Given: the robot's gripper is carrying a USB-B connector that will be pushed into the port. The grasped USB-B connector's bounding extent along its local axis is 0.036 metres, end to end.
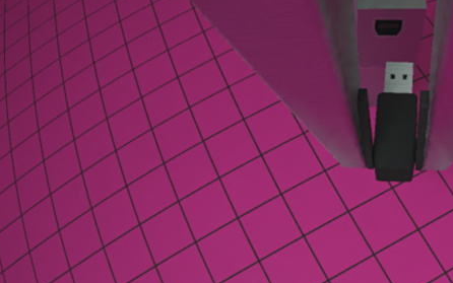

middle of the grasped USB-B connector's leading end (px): (399, 68)
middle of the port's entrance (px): (388, 27)
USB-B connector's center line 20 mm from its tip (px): (396, 125)
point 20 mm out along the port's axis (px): (391, 78)
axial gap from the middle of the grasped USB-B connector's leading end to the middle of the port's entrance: 14.8 mm
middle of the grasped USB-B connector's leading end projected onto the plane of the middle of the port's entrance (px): (397, 32)
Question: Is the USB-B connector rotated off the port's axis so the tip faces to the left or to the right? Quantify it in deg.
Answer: 6 deg right
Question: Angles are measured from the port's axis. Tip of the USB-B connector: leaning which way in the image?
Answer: Right
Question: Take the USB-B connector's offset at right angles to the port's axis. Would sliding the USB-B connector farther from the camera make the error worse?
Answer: Yes
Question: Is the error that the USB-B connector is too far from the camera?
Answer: Yes
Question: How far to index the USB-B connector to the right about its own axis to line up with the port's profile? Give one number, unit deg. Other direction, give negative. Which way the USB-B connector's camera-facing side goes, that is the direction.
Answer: 4
